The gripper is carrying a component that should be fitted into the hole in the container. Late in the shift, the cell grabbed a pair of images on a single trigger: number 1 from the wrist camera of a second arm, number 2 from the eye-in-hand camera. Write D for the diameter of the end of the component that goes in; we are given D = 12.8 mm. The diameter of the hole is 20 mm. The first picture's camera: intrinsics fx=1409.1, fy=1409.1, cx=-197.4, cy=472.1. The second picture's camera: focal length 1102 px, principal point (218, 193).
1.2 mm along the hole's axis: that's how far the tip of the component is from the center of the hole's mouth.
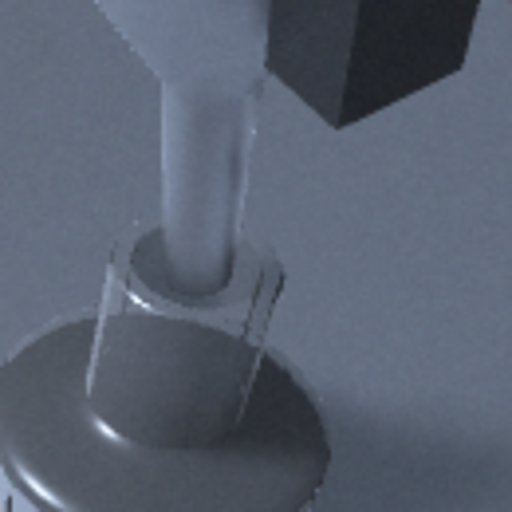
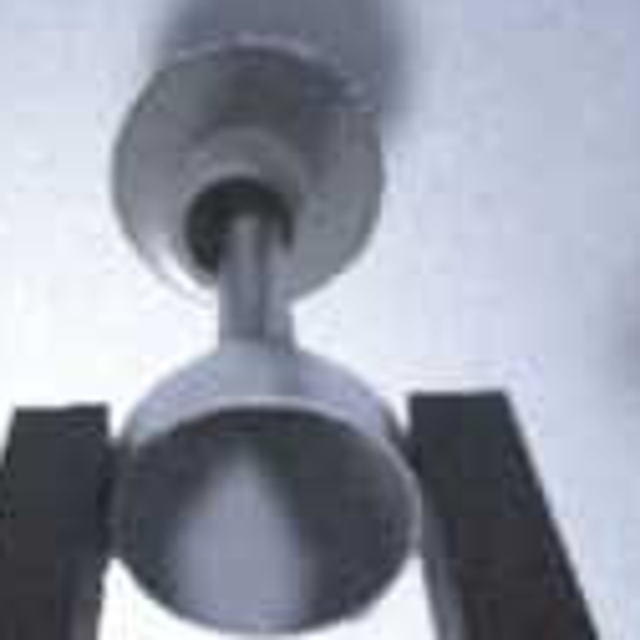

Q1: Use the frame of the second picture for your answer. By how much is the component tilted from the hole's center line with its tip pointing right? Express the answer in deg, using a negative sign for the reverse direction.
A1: -4
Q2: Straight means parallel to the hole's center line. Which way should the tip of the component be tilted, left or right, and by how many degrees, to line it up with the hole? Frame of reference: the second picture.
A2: Right, 4 degrees
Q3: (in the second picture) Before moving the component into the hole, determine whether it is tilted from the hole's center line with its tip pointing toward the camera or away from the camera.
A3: Toward
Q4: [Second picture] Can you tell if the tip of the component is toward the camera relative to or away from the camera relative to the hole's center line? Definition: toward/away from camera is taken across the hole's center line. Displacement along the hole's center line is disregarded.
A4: Away
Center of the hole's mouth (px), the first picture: (197, 264)
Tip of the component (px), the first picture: (197, 271)
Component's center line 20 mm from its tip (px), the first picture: (204, 177)
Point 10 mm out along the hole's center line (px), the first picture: (210, 213)
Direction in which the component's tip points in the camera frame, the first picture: [0.18, 0.54, 0.82]
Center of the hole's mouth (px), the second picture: (238, 229)
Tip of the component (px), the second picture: (252, 241)
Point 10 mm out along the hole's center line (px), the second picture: (236, 246)
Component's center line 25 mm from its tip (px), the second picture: (254, 316)
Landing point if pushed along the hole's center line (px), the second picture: (252, 239)
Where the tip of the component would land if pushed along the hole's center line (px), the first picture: (196, 277)
